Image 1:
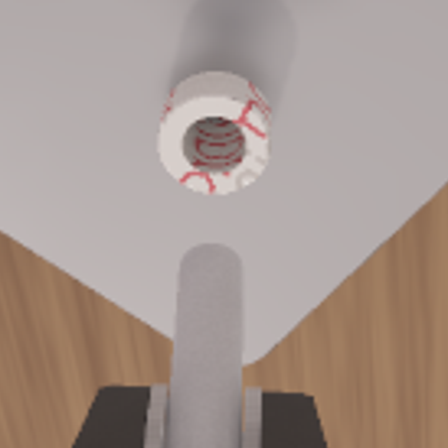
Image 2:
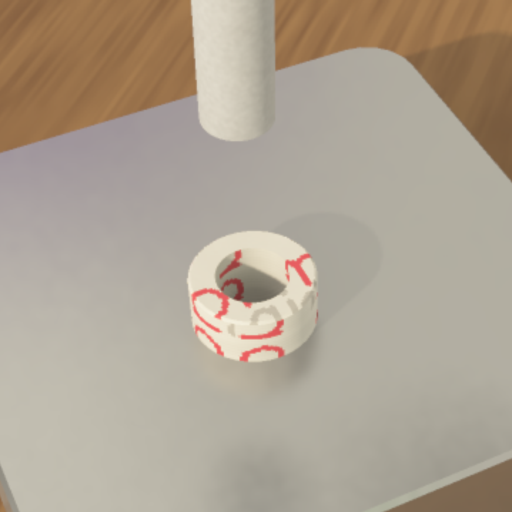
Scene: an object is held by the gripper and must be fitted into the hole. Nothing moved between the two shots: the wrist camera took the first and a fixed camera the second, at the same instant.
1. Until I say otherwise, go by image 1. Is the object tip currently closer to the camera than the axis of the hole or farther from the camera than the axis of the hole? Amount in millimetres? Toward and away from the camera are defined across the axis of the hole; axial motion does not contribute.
farther, 3.2 mm
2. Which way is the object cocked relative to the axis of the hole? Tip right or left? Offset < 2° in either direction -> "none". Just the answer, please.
none
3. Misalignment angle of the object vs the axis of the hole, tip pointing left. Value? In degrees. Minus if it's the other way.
+1
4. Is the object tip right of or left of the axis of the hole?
right
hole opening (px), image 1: (214, 145)
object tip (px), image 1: (211, 269)
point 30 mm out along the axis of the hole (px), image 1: (206, 238)
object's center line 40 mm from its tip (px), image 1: (204, 437)
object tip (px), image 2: (237, 115)
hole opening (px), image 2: (252, 274)
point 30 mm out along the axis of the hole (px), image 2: (244, 122)
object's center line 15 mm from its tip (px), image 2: (233, 21)
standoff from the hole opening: 34.1 mm
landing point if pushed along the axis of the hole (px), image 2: (247, 291)
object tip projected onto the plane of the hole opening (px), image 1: (219, 162)
